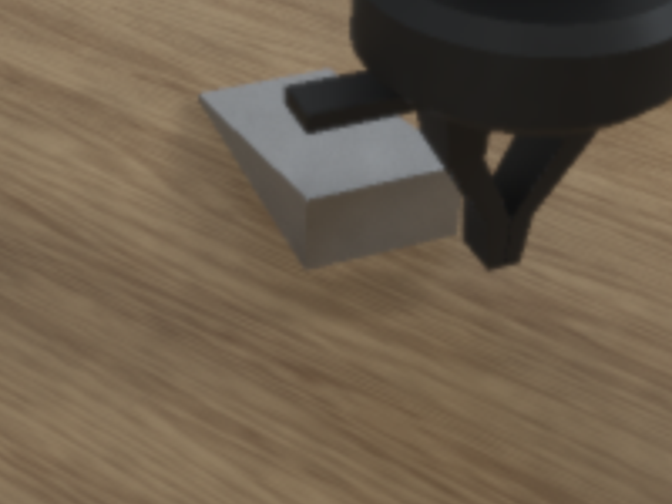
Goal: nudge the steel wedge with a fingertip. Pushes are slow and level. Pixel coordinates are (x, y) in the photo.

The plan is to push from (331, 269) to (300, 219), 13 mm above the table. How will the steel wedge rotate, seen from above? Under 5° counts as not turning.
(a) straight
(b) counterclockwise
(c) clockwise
c
